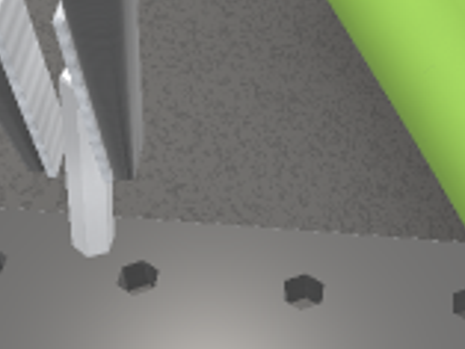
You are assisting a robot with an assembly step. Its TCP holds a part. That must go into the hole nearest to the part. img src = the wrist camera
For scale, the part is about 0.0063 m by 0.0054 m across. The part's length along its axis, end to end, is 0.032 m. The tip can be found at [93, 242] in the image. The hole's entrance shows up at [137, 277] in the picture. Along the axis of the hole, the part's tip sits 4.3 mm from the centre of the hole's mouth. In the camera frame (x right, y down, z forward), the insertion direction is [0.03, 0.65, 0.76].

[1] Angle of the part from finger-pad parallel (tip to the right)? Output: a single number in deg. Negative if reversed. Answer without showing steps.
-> -5
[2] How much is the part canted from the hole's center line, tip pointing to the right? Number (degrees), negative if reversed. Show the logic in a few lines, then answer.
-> Tip at [93, 242]
20 mm back along its center line: [87, 144]
If it were straight, that would be at [65, 144]
The difference has a component of 21.8 px to the right
At about 7.71 px/mm, that's 21.8 / 7.71 = 2.8 mm
Its tail end leans asin(2.8 / 20) = 8° that way, so its tip points to the left
=> -8
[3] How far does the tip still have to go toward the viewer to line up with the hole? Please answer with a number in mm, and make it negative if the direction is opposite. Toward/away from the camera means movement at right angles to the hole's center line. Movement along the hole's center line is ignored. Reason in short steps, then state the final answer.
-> Tip at [93, 242], hole at [137, 277]
Gap along the axis ≈ 4.3 mm
Pushed straight in, it lands at [98, 260]
Its miss has a component of 27.1 px away from the viewer
Scale that way ≈ 5.26 px/mm
Offset = 27.1 / 5.26 = 5.2 mm
=> 5.2
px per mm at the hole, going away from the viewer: 5.4
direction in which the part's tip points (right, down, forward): [-0.12, 0.65, 0.75]
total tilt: 8°
